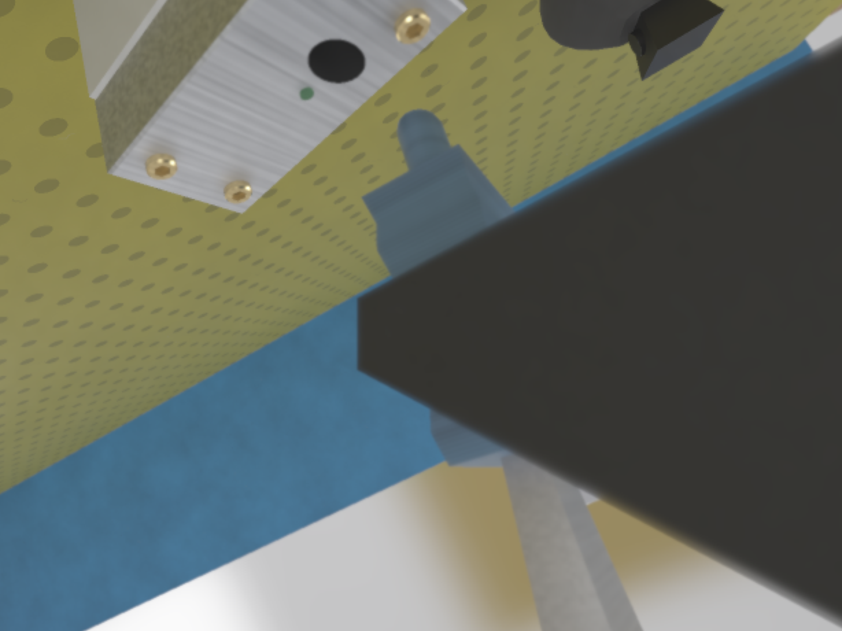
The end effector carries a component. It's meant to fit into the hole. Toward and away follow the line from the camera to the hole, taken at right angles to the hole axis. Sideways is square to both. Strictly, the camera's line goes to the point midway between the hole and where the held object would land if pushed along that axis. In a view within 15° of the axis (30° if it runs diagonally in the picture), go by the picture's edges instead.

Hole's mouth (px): (337, 62)
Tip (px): (418, 125)
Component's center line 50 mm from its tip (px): (555, 519)
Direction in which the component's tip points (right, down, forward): [-0.22, -0.91, 0.34]
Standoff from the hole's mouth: 11.4 mm
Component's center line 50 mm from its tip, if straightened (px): (577, 513)
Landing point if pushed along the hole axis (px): (391, 61)
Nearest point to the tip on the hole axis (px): (361, 129)

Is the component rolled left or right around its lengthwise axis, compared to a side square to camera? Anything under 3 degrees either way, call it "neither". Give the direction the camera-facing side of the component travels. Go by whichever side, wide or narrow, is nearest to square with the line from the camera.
Left

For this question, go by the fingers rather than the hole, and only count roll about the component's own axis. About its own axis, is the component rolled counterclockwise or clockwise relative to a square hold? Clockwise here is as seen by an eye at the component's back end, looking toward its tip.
Clockwise

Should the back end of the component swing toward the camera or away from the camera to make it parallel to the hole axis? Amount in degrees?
Toward, 1.3 degrees

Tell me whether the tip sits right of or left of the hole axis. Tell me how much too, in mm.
Right, 6.7 mm

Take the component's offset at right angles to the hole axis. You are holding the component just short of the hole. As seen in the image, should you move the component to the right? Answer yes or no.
No

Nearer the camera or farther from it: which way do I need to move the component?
Nearer the camera.

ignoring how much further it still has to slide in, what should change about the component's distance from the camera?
make it closer

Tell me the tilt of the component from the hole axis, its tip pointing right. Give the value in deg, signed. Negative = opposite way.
+2.6

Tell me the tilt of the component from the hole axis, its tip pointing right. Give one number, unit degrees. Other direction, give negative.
+2.6

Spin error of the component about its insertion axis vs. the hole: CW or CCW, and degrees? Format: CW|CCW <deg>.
CW 11.8

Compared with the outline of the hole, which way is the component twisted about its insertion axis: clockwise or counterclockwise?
It's twisted clockwise.
